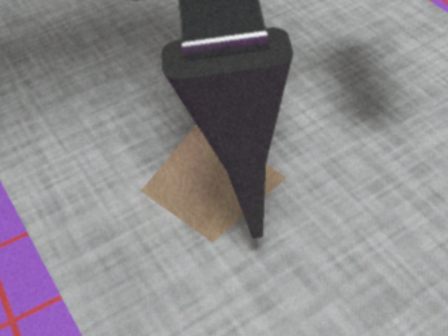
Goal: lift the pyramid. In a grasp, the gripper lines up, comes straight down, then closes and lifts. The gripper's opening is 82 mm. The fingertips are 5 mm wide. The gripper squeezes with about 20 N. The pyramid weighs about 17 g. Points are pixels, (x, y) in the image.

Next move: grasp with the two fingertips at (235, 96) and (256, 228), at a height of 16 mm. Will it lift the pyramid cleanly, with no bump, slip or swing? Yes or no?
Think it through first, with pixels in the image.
Way in: clear.
The fingers overlap it by 7 mm from their tips.
They meet a corner or a slope.
That's too steep for friction to hold.
Answer: No
